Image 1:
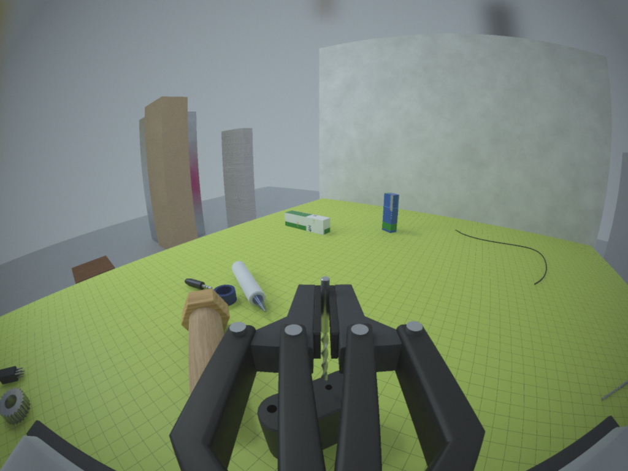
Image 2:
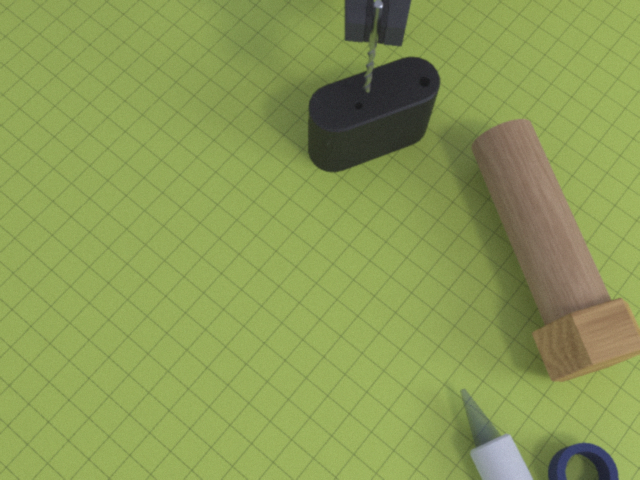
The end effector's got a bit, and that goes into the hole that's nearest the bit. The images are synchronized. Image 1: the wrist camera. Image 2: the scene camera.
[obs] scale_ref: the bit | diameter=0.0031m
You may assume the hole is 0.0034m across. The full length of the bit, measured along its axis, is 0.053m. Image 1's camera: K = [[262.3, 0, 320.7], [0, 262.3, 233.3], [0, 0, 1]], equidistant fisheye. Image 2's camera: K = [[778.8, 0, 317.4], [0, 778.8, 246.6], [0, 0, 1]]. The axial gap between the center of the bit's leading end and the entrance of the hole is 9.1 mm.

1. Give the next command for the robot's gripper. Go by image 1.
Move the bit 2.1 mm right and 2.0 mm away from the camera. Then push it straight in.
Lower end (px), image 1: (324, 378)
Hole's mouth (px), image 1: (328, 387)
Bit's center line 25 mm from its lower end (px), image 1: (324, 339)
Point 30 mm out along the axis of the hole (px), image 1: (330, 343)
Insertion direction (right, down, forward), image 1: [0.00, 0.95, 0.33]
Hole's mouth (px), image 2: (358, 105)
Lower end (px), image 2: (366, 89)
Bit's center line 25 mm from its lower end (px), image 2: (371, 52)
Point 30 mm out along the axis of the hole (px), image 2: (364, 63)
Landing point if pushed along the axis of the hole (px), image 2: (364, 101)
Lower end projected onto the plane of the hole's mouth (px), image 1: (324, 390)
